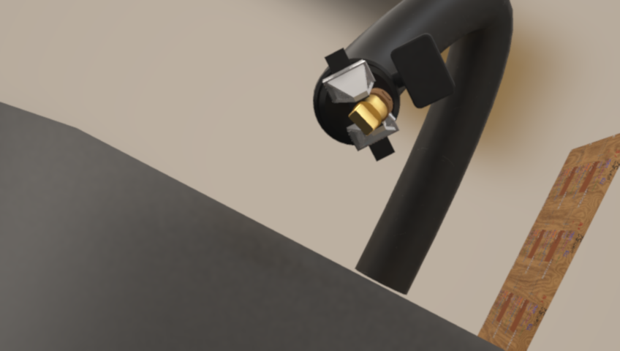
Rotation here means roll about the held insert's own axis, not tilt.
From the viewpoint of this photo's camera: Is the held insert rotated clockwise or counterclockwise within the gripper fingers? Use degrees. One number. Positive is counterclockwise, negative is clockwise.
17
